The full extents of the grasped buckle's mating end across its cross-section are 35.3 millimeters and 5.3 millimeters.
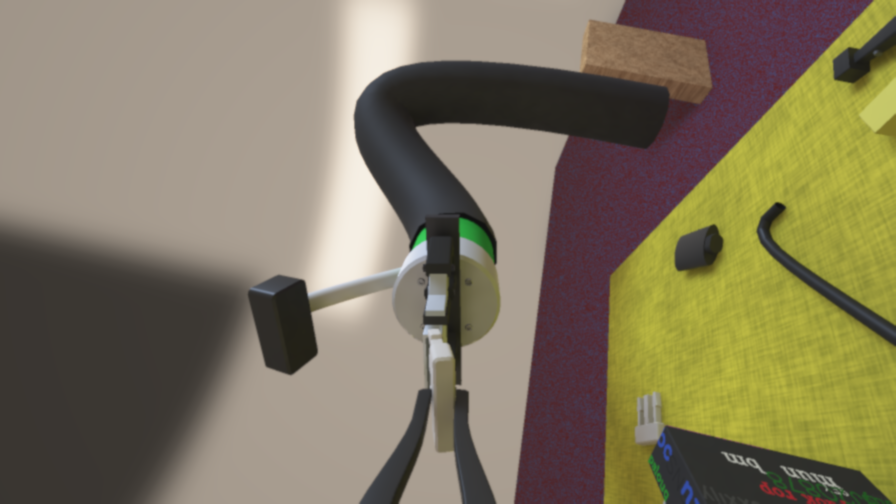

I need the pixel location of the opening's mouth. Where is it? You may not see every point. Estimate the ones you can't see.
(433, 370)

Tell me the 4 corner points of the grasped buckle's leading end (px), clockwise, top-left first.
(427, 329), (439, 328), (440, 390), (429, 391)

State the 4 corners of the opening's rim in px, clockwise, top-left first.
(425, 337), (439, 337), (440, 401), (428, 401)

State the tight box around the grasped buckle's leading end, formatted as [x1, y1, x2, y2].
[427, 328, 440, 391]

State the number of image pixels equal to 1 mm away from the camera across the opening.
1.7

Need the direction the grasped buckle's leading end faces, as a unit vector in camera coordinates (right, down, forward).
[-0.15, -0.18, 0.97]

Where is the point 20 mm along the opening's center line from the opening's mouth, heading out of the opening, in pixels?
(428, 395)

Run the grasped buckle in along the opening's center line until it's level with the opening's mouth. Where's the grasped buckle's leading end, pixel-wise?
(435, 355)

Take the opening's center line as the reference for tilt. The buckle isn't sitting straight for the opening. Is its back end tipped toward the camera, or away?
Toward

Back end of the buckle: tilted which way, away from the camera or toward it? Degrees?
Toward the camera, 9.1°

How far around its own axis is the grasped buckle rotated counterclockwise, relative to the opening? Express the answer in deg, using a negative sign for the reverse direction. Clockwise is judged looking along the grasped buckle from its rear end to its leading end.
0.0

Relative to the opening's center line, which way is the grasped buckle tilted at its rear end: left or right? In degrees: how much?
right, 10.4 degrees

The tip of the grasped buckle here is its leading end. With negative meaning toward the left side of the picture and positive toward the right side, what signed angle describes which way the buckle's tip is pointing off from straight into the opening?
-10.4°

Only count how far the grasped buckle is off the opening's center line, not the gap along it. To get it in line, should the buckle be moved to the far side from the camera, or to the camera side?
To the far side from the camera, 8.2 mm.

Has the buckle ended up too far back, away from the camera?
No
